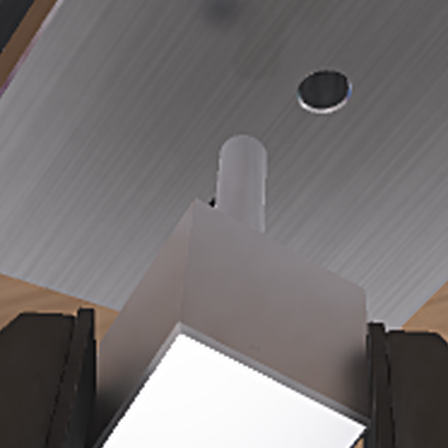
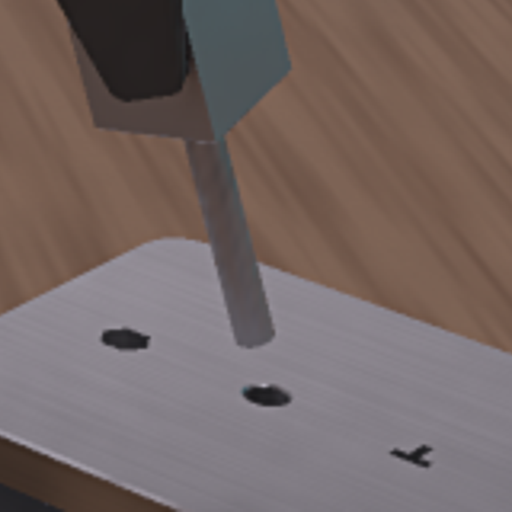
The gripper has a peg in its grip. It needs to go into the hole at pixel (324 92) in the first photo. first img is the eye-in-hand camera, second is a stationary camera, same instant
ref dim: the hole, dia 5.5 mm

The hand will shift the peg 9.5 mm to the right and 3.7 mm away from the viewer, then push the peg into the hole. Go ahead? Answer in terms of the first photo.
Not yet. Tilt the peg's tail end 5° to the right and 18° away from the viewer, pivoting on its tip. Then make that move, and guide it straight in.
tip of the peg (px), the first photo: (243, 156)
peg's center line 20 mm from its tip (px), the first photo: (236, 252)
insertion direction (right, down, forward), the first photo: [-0.15, -0.74, 0.65]
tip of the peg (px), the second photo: (255, 336)
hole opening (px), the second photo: (267, 394)
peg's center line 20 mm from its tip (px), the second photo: (215, 183)
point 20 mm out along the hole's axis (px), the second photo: (282, 235)
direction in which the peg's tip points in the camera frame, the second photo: [0.25, 0.92, 0.30]
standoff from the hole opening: 11.7 mm
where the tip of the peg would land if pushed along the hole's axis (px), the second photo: (246, 431)
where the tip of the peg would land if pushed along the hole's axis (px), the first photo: (232, 80)
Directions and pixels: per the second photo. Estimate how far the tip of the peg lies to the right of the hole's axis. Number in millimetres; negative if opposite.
-2.0
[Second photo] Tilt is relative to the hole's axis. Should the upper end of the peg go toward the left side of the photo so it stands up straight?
No
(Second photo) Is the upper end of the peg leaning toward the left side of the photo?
Yes
